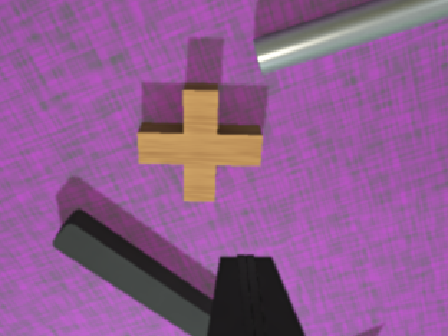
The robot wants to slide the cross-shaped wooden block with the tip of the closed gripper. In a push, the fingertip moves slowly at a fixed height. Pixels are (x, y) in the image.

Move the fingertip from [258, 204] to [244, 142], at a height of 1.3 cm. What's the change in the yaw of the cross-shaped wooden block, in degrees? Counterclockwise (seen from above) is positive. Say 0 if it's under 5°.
27
